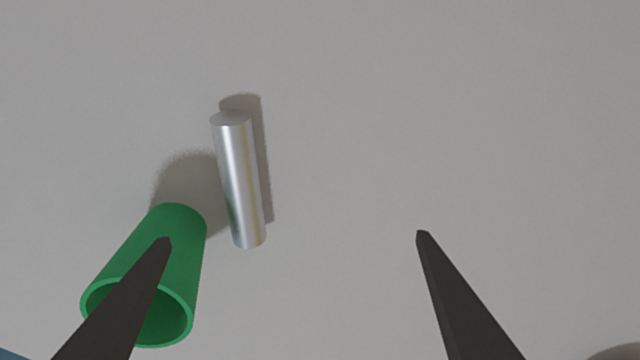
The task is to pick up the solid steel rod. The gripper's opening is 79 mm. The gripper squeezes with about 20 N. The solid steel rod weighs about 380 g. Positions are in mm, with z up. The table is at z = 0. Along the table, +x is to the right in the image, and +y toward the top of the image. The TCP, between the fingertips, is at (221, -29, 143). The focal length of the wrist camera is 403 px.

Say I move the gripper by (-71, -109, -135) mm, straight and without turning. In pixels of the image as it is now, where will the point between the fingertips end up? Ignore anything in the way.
(211, 226)

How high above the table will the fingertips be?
9 mm

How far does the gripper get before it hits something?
About 135 mm
